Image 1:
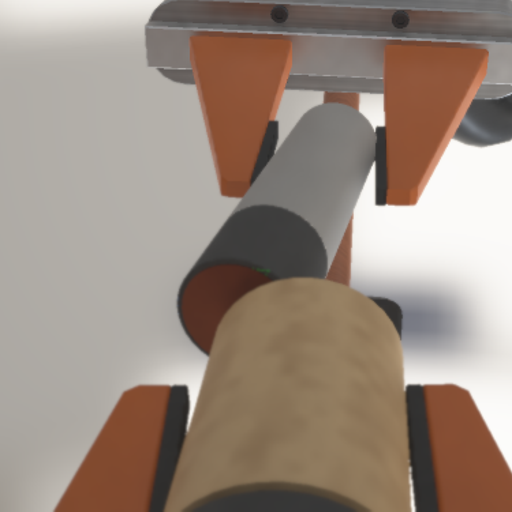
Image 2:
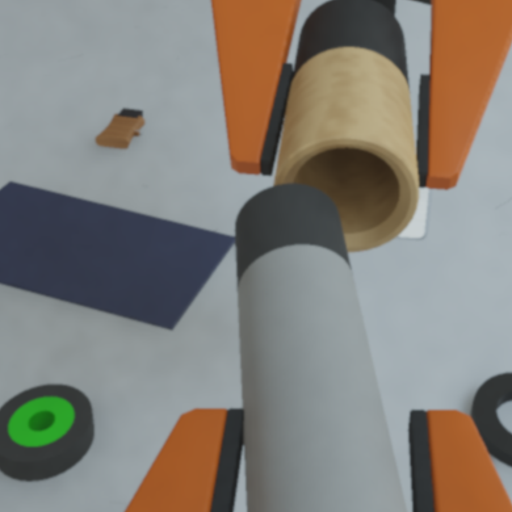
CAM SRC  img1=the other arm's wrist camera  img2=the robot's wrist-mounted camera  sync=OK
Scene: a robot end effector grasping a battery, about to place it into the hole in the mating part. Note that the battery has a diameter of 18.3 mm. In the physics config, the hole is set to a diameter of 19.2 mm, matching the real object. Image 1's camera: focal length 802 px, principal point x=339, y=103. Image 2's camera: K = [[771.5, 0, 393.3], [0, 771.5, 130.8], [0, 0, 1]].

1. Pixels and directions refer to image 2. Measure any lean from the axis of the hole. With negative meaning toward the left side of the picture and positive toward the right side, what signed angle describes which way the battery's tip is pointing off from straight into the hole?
-10°
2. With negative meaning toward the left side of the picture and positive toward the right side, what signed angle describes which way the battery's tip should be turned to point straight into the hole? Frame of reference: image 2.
+10°
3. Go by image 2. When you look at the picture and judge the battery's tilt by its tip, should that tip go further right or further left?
The tip should go further right.
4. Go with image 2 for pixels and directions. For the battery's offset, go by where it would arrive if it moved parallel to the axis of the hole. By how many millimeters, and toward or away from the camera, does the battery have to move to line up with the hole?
4.5 mm toward the camera.
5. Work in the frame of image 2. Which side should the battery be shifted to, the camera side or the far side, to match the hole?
The camera side, 4.5 mm.
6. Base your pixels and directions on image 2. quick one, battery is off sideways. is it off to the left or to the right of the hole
to the left
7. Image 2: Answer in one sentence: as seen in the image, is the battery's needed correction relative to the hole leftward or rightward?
Its needed correction is rightward.
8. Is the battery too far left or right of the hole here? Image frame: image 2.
left
